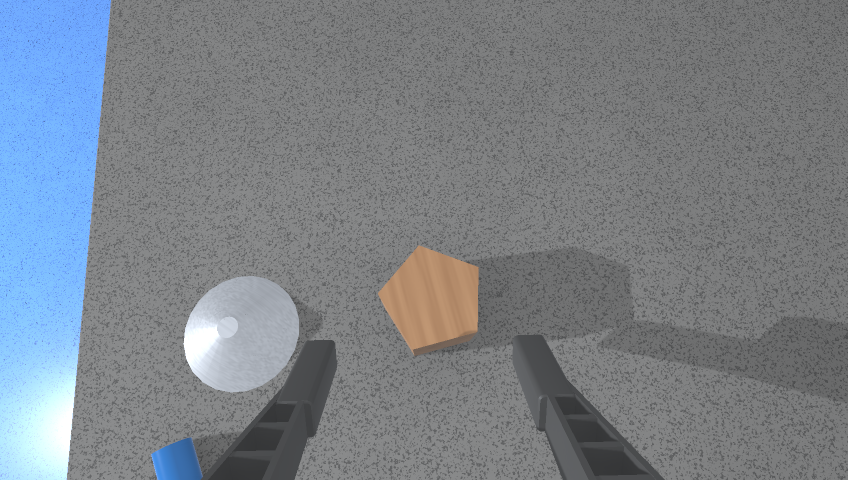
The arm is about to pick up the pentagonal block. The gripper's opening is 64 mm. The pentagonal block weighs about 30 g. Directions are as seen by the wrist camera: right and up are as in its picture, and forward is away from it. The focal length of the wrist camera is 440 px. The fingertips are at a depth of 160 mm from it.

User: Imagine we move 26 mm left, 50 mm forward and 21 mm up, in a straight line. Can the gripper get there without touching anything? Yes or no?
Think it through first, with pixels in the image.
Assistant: Path of the gripper's tip: (424, 352) to (370, 282)
Height above the table: 59 mm to 18 mm
After 29 mm, a finger hits the pentagonal block at (477, 323).
Answer: No
